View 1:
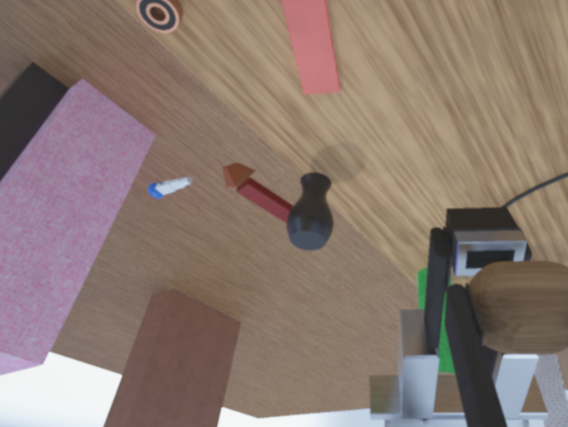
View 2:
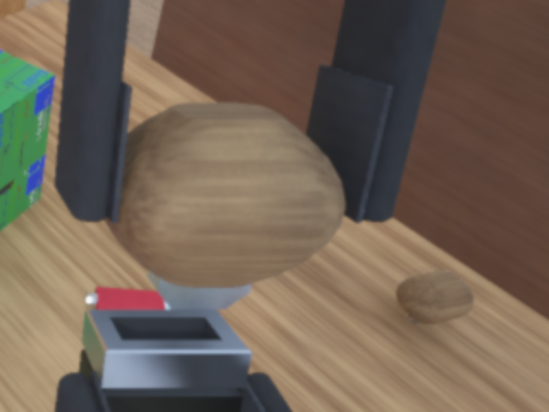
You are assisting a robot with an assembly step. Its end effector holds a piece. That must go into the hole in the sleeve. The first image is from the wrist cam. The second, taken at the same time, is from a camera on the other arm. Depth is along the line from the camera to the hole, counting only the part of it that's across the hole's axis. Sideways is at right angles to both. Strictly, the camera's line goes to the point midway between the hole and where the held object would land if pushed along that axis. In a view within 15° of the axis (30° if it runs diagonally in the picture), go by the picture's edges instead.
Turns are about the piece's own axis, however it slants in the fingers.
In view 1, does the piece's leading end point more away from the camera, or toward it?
away
